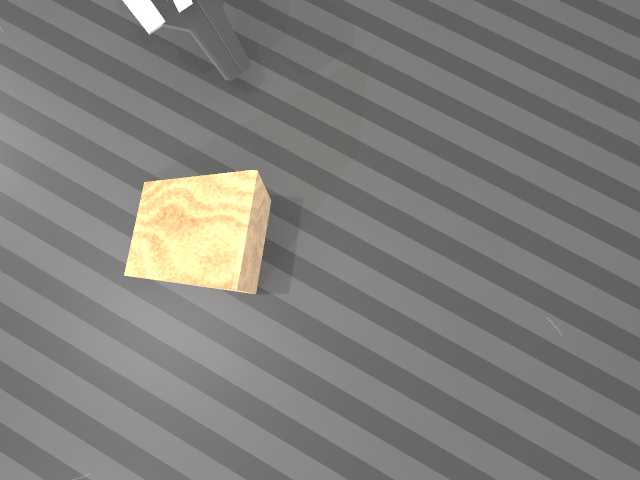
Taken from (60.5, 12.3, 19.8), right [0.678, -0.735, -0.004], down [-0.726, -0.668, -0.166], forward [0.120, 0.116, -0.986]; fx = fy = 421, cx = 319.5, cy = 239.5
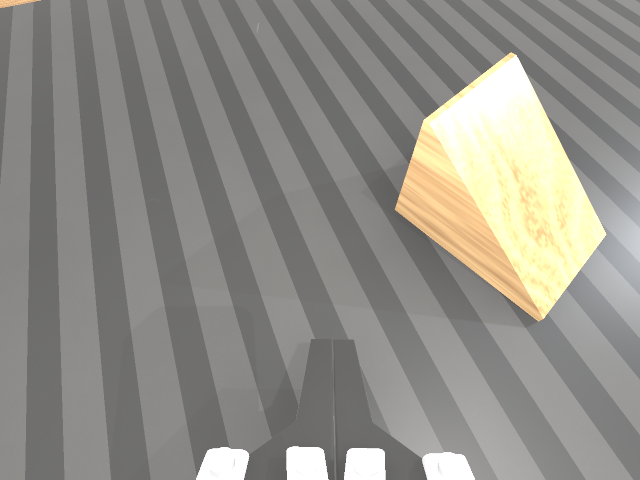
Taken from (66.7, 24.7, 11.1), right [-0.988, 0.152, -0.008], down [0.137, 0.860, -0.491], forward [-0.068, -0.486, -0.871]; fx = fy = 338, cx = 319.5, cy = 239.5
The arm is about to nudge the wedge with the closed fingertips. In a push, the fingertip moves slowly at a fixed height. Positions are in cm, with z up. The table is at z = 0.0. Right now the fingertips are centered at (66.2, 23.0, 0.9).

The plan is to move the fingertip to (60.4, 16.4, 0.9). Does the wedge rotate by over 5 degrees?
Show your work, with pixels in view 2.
The push goes from (332, 360) to (446, 162).
In view 2, it goes mostly up.
The center of mass is at (491, 185). Projected to the push's height, it's at (484, 196).
The push's line passes left of the center of mass.
Pushing up, left of the center of mass, turns it clockwise.
Answer: Yes
